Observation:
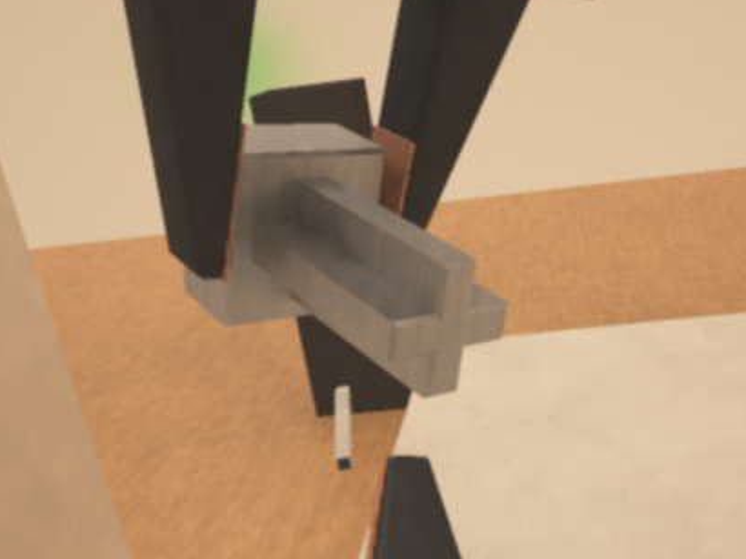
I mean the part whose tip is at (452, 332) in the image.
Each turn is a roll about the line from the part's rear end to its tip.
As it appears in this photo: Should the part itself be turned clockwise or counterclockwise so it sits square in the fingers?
clockwise
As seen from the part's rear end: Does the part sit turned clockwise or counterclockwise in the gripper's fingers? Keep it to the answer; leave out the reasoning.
clockwise
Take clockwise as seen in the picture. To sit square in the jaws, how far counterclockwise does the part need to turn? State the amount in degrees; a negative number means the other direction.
-7
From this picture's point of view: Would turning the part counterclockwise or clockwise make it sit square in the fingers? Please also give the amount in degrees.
clockwise, 7°
